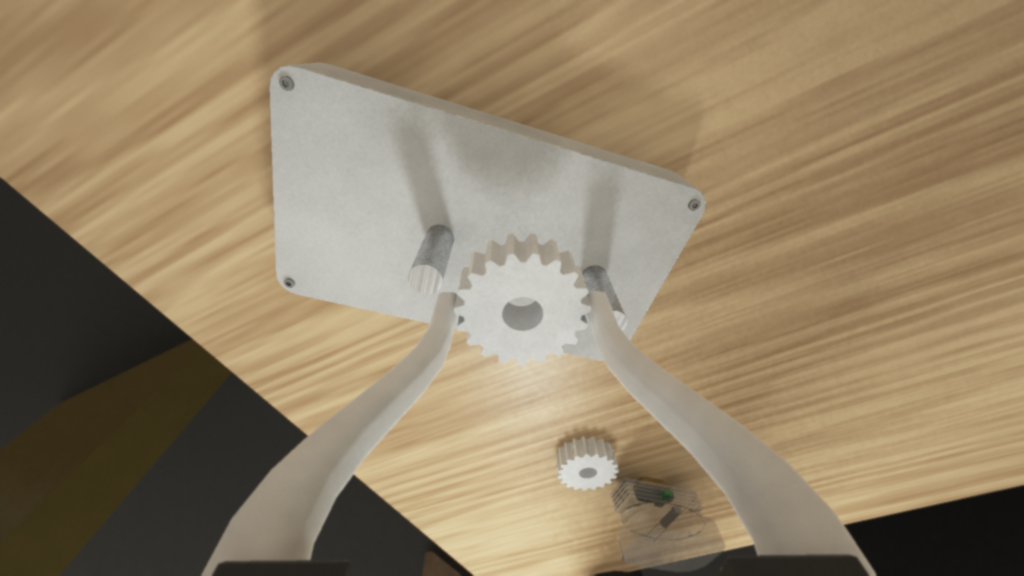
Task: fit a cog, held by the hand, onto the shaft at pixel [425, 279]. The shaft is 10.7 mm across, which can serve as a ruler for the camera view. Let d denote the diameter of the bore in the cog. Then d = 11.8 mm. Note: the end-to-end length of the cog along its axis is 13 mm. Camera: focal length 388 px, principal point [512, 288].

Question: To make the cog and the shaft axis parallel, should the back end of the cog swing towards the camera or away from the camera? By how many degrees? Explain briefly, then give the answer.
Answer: If it were straight, the cog would be seen about 32° from end-on
It's seen about 32° from end-on
Its back end leans 32 - 32 = 0°
Final answer: 0 degrees
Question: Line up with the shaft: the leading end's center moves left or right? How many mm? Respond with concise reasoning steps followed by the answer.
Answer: Leading end at [521, 290], shaft at [425, 279]
Gap along the axis ≈ 2.0 mm
Pushed straight on, it lands at [521, 286]
Its miss has a component of 96.0 px right
Scale that way ≈ 3.22 px/mm
Offset = 96.0 / 3.22 = 29.8 mm
Final answer: 29.8 mm left
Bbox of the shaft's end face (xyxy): [407, 264, 442, 294]
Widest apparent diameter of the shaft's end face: 35 px
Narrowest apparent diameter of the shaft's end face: 29 px
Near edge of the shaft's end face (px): [426, 265]
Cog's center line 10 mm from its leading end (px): [522, 308]
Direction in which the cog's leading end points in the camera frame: [-0.01, -0.53, 0.85]
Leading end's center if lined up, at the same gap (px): [423, 283]
